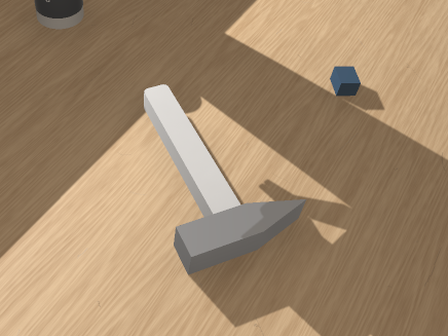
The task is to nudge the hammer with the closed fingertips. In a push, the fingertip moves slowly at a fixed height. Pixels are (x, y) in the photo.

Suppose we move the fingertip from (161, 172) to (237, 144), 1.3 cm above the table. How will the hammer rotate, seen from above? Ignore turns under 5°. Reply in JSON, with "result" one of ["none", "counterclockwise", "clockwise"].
{"result": "clockwise"}
